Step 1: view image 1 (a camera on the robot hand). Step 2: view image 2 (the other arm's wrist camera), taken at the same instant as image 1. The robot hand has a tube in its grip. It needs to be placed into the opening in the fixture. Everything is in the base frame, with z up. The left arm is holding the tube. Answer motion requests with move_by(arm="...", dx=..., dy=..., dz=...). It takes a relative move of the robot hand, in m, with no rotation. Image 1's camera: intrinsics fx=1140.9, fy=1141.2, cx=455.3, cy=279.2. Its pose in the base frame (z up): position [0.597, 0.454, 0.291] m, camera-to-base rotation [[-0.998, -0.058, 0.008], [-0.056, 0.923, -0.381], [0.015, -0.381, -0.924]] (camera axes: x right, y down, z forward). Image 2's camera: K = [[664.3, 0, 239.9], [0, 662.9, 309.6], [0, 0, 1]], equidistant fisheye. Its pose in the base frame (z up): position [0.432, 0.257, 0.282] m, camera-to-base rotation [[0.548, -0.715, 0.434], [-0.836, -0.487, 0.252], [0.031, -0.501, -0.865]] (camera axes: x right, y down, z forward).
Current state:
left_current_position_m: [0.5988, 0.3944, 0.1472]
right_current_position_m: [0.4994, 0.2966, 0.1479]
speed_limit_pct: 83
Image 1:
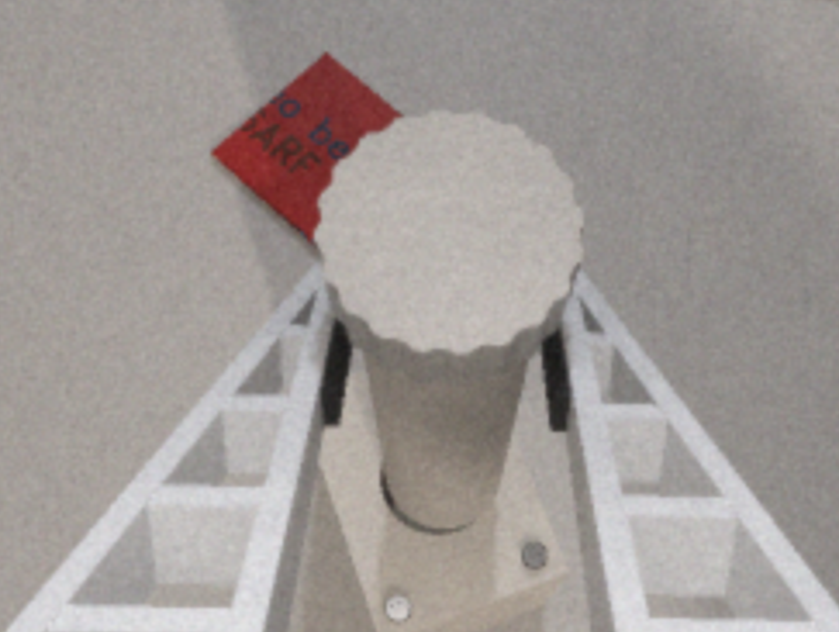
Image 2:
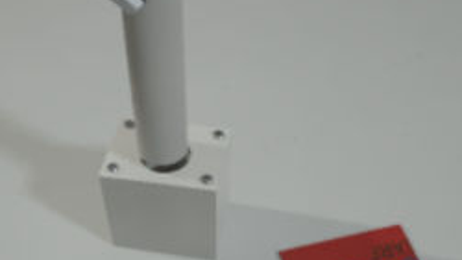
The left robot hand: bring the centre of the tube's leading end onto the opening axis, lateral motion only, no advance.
move_by(arm="left", dx=0.0013, dy=-0.0002, dz=0.0000)
